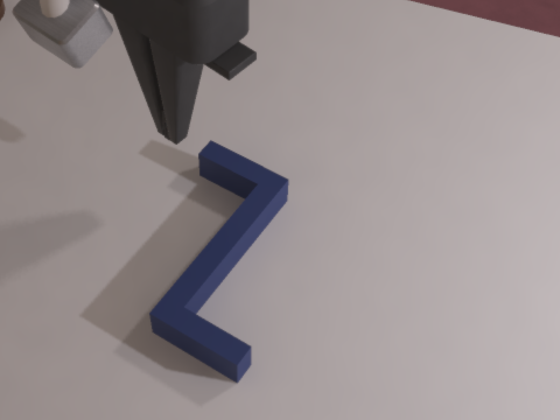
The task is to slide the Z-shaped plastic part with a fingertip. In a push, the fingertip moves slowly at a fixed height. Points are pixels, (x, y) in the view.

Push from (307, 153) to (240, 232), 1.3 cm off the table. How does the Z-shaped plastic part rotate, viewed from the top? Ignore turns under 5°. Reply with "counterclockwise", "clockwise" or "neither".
neither
